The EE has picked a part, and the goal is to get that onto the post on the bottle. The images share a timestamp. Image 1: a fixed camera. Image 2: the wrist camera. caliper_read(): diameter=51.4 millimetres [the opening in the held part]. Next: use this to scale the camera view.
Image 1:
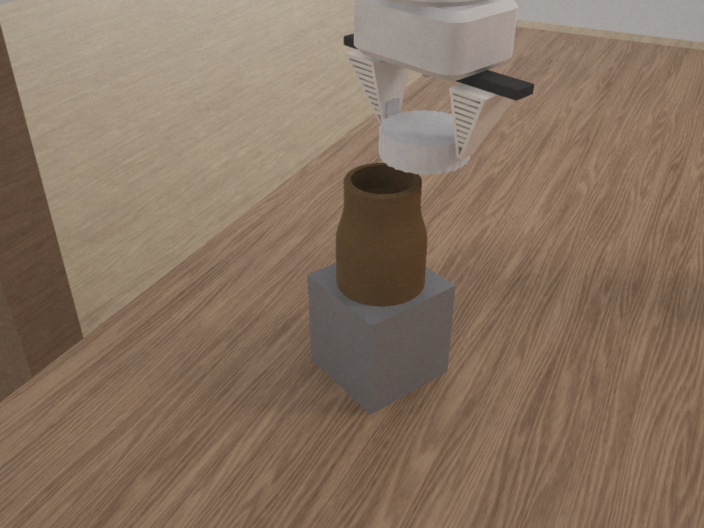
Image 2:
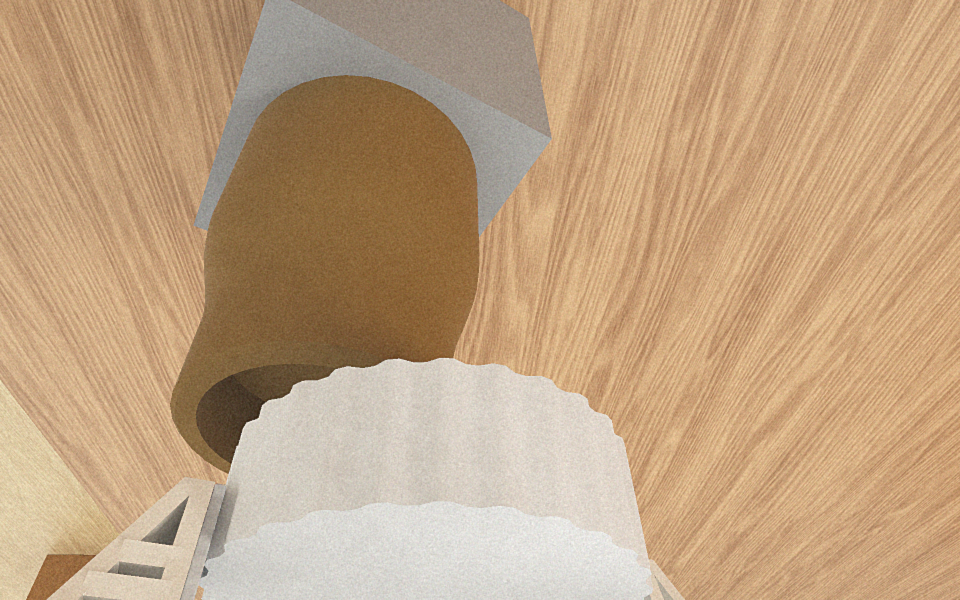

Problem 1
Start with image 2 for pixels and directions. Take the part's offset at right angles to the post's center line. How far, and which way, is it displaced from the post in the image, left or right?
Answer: 20 mm right
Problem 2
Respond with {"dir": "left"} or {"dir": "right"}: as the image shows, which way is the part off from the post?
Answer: {"dir": "right"}
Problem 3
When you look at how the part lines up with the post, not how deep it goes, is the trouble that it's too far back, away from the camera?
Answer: No
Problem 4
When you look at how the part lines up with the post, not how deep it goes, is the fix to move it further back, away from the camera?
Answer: Yes
